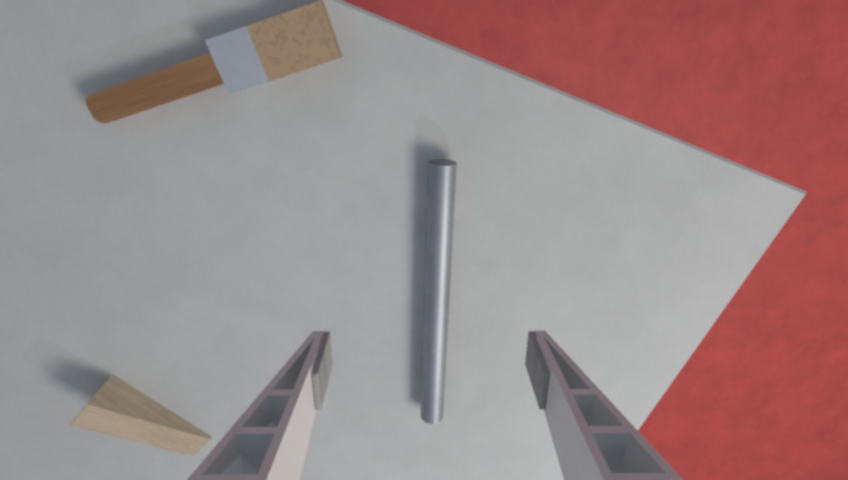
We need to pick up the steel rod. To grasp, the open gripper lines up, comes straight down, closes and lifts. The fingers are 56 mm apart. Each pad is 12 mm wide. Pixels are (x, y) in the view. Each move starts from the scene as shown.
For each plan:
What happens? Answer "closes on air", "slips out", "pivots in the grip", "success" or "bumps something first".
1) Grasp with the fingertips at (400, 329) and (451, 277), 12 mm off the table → bumps something first
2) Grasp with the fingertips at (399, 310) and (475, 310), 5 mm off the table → success
